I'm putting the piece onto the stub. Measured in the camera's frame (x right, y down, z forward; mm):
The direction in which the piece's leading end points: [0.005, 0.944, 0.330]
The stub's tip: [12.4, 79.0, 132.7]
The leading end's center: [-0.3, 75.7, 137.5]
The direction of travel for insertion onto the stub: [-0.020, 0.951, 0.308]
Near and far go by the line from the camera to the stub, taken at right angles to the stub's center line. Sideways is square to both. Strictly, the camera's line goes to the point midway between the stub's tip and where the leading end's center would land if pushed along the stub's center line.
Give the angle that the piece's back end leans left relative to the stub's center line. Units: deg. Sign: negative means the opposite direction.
1

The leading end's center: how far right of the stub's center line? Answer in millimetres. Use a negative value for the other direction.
-13.1

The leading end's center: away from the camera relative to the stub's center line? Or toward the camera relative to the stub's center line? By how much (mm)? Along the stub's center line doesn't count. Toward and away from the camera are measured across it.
4.6 mm away

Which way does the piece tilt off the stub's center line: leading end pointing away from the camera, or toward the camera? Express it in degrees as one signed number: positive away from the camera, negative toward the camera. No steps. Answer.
1
